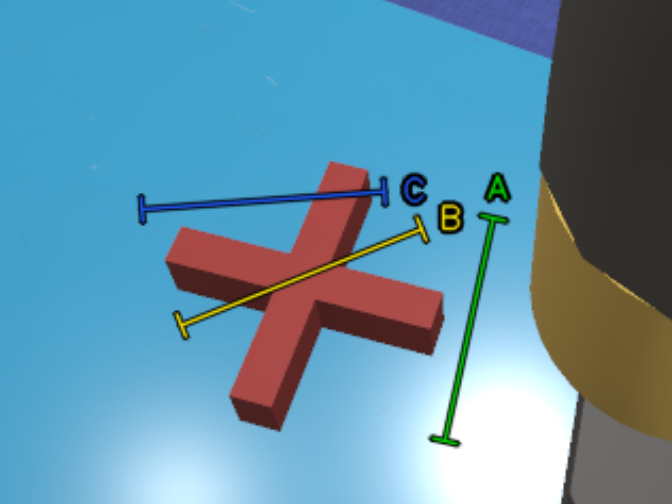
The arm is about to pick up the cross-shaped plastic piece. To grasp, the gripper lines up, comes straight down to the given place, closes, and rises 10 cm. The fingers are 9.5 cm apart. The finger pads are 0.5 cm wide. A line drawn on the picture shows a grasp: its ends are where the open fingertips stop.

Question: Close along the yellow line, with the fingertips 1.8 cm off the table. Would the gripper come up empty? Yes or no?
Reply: No
